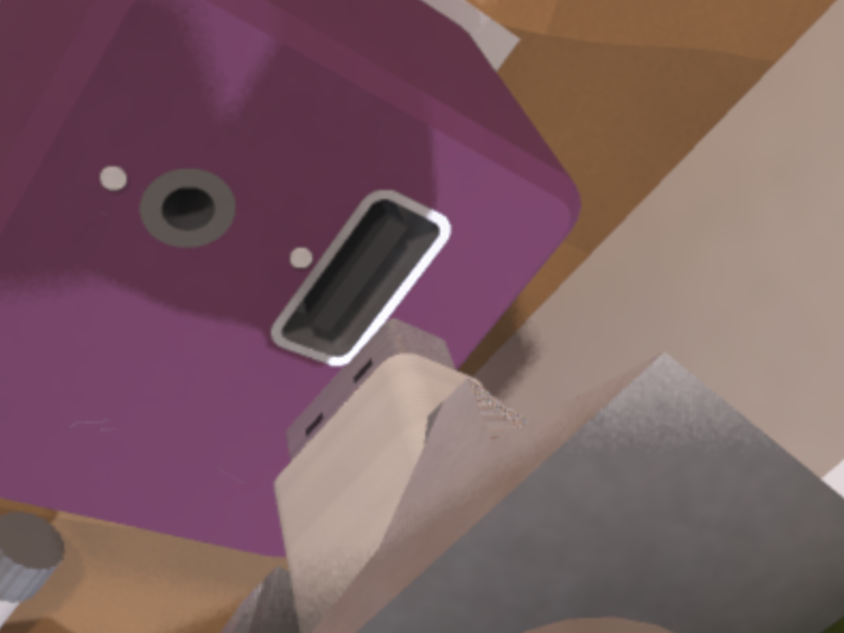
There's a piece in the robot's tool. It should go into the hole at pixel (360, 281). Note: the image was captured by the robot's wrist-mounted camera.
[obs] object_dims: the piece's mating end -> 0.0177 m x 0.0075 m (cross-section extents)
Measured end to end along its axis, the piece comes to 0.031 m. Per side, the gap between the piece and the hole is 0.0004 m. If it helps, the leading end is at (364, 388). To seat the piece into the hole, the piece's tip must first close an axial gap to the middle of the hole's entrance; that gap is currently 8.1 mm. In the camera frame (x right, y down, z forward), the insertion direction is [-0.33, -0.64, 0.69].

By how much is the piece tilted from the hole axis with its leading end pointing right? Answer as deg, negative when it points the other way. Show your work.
Leading end at (364, 388)
10 mm back along its center line: (385, 465)
If it were straight, that would be at (390, 460)
The difference has a component of 6.3 px left
At about 11.1 px/mm, that's 6.3 / 11.1 = 0.6 mm
Its back end leans asin(0.6 / 10) = 3° that way, so its leading end points right
=> +3

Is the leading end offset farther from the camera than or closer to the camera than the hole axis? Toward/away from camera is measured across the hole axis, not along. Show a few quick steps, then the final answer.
Leading end at (364, 388), hole at (360, 281)
Gap along the axis ≈ 8.1 mm
Pushed straight in, it lands at (345, 336)
Its miss has a component of 46.5 px farther from the camera
Scale that way ≈ 7.68 px/mm
Offset = 46.5 / 7.68 = 6.1 mm
=> Farther

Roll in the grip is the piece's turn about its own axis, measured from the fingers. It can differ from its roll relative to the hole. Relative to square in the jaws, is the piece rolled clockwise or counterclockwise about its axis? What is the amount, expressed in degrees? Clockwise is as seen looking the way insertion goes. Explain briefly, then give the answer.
Across its leading end, its midline runs from (312, 444) to (420, 327)
Square in the fingers, that would run from (310, 444) to (421, 328)
So it's rolled about 1° counterclockwise
=> 1° counterclockwise

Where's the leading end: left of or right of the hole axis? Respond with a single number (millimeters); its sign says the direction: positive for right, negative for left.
-3.2
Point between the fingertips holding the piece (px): (414, 534)
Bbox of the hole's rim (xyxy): [275, 193, 446, 360]
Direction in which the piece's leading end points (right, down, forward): [-0.29, -0.69, 0.66]
